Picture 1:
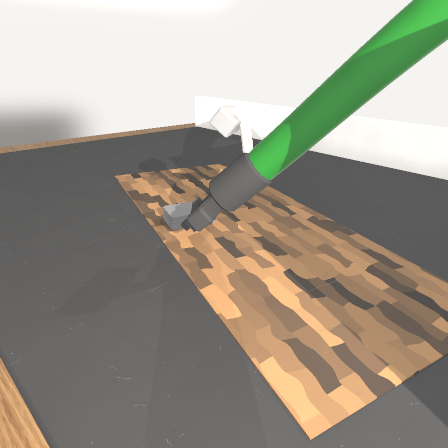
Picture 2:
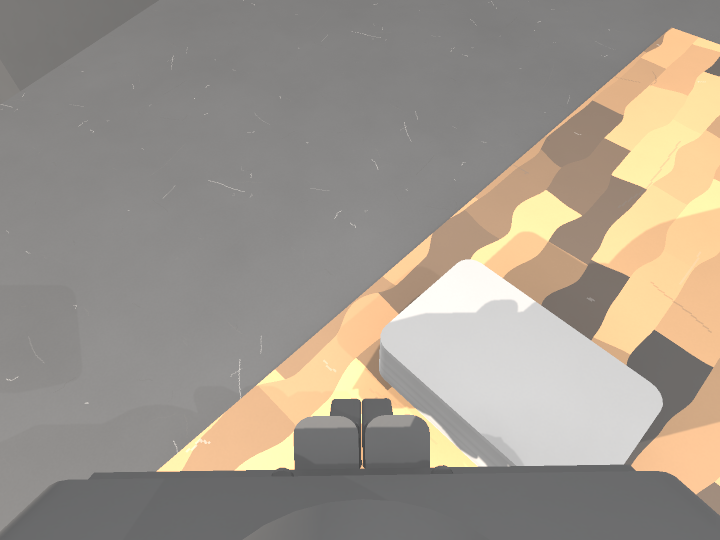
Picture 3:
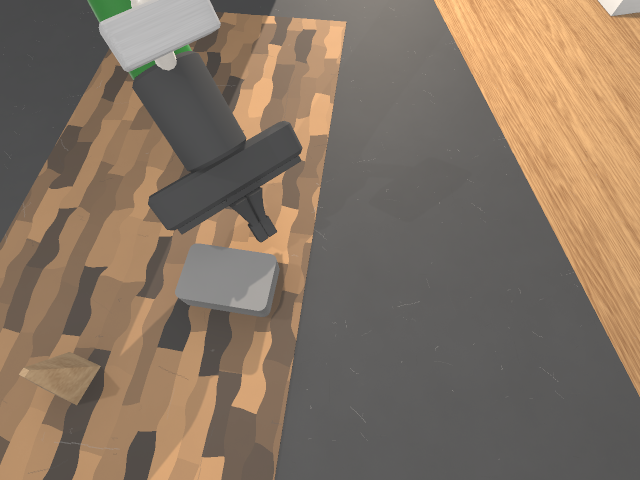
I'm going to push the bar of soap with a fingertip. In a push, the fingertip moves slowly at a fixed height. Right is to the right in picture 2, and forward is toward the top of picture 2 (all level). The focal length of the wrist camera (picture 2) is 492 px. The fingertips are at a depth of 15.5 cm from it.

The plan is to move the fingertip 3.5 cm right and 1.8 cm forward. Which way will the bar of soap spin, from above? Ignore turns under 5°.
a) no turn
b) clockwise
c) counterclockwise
b

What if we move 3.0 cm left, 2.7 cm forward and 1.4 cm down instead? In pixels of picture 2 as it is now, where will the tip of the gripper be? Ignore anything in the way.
[280, 361]

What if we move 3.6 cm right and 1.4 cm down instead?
[469, 433]

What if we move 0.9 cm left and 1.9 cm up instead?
[330, 394]

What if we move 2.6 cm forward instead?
[361, 345]

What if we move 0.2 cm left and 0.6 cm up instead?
[355, 412]
